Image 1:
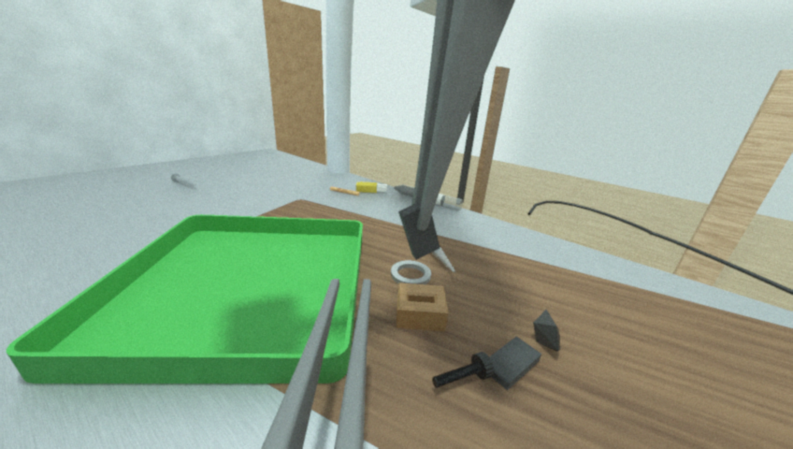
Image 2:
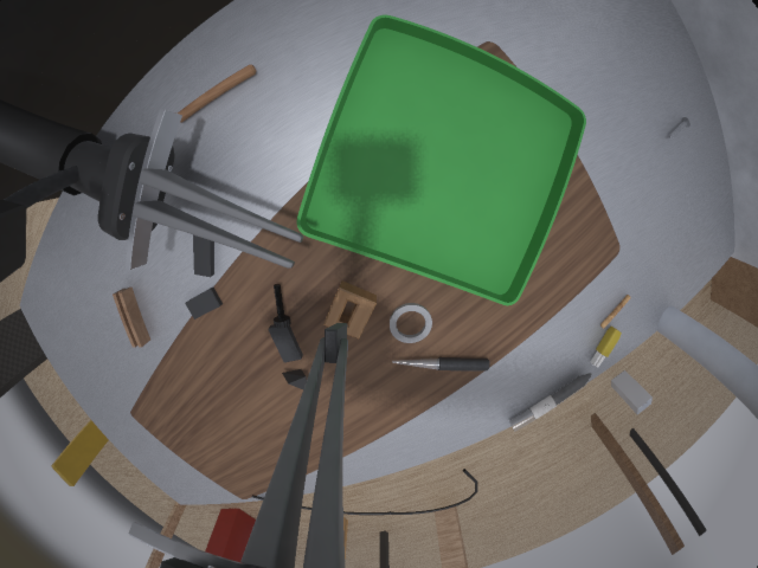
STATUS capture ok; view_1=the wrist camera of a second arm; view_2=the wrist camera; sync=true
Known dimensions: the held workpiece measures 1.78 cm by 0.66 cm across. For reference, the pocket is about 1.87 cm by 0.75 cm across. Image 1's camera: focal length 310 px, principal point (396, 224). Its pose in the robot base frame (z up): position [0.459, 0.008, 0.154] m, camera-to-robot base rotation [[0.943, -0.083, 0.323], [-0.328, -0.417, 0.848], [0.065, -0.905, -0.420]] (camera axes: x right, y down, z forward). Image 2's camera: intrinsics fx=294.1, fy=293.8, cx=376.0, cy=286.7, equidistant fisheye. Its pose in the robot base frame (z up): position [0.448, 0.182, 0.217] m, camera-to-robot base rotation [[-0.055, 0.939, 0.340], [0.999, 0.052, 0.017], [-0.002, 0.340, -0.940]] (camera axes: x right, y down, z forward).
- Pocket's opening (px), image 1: (421, 297)
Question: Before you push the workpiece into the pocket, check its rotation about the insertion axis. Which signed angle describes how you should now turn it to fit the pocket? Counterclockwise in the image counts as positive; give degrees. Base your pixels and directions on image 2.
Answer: -23.1°
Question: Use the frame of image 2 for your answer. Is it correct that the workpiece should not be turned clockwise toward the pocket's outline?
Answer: No
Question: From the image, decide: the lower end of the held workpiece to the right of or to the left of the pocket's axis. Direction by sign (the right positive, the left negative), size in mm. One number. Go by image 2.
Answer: -0.3
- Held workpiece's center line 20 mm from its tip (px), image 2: (336, 341)
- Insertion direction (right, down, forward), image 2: [0.00, -0.34, 0.94]
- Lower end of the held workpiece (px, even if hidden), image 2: (342, 336)
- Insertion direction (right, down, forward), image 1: [-0.06, 0.91, 0.42]
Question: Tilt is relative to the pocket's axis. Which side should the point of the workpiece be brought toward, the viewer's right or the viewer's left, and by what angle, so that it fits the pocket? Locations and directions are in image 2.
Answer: The viewer's left, 7.6°
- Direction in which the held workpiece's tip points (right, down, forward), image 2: [0.05, 0.03, 1.00]
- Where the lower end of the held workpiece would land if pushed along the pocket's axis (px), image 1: (420, 297)
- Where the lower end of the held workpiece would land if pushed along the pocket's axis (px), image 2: (347, 312)
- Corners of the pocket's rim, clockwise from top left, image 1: (408, 293), (434, 295), (435, 301), (408, 299)
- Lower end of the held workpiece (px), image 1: (426, 252)
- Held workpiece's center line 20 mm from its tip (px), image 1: (419, 228)
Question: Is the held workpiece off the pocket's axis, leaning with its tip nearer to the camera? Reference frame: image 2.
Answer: No
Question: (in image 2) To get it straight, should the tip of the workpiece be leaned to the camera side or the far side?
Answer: Lean it 20.3° to the camera side.
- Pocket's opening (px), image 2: (347, 313)
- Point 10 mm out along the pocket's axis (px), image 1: (423, 285)
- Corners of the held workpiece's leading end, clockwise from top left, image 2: (338, 324), (346, 324), (345, 349), (338, 349)
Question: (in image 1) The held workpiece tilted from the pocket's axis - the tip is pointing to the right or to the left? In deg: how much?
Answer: 16.8° right
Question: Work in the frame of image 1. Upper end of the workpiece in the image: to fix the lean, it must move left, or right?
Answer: right
